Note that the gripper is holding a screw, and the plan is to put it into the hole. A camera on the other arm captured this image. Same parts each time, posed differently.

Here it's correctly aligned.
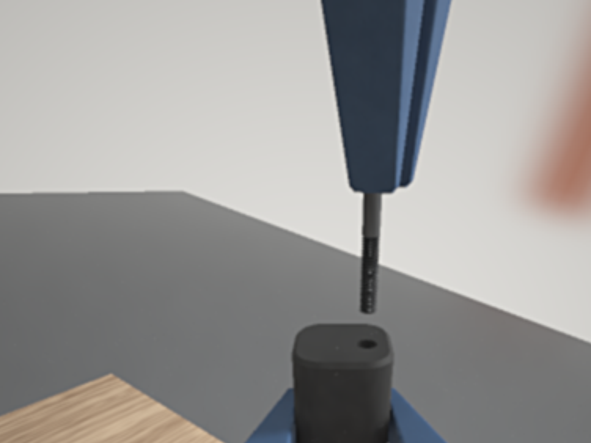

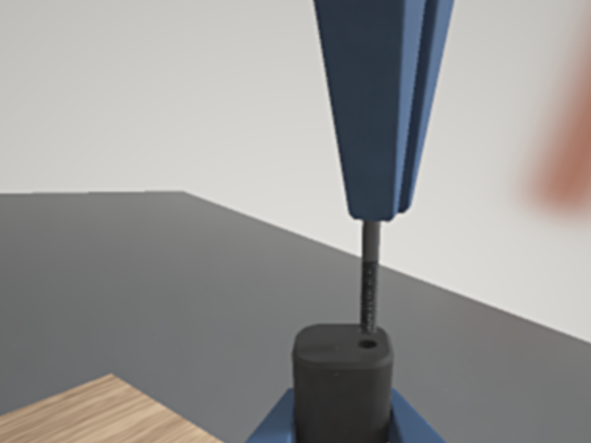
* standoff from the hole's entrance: 0.3 cm

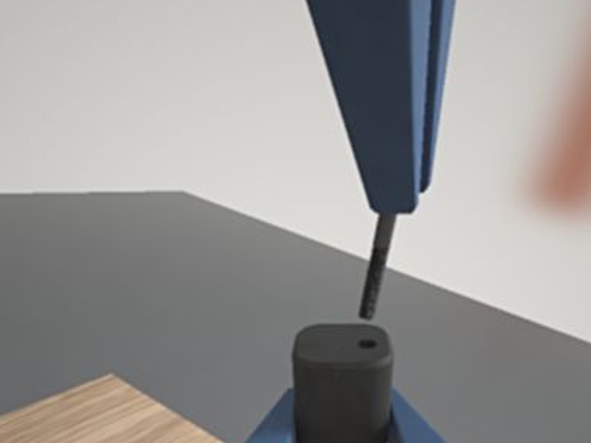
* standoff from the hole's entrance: 0.6 cm

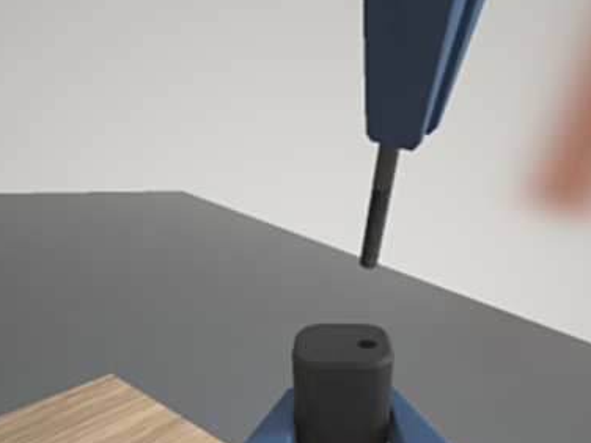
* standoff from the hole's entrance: 1.9 cm

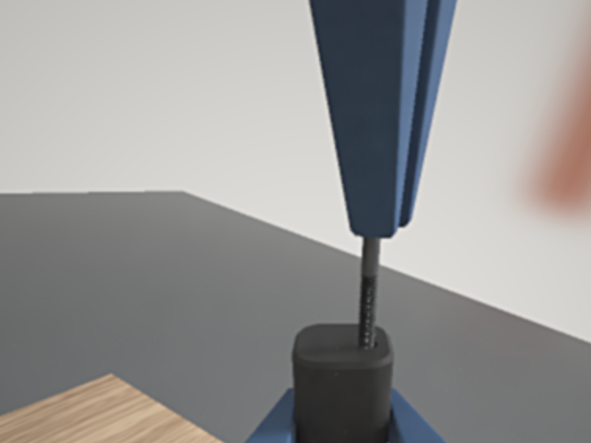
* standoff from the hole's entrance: 0.0 cm

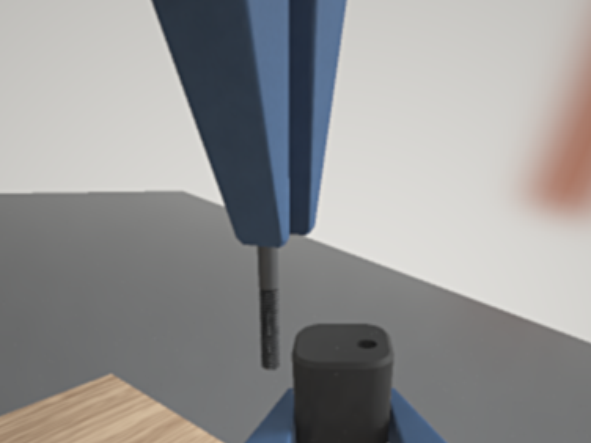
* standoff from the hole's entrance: 0.2 cm

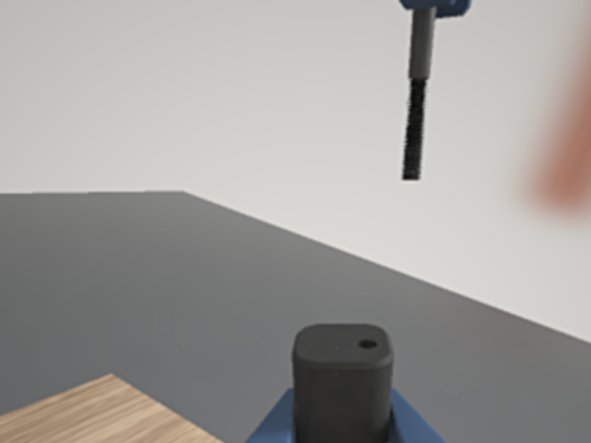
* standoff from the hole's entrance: 3.5 cm
